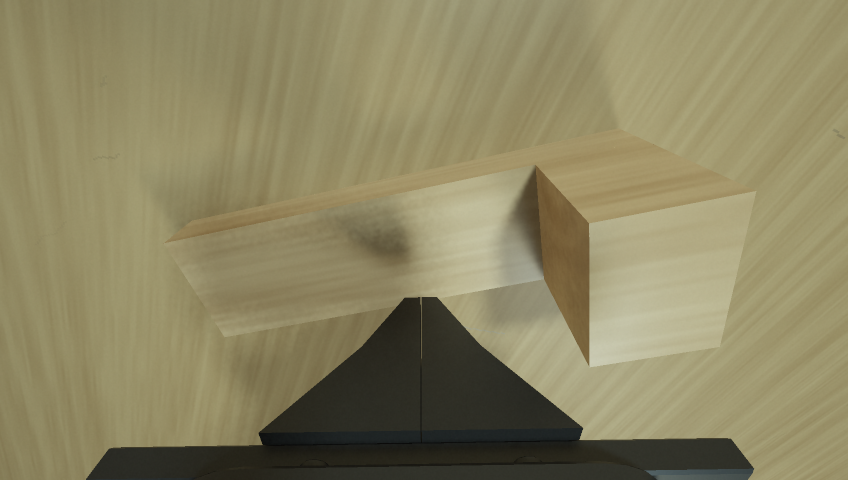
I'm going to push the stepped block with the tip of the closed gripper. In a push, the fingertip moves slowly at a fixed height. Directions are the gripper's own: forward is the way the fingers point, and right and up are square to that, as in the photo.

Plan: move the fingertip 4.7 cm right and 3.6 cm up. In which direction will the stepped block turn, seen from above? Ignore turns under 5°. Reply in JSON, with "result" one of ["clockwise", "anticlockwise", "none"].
{"result": "none"}
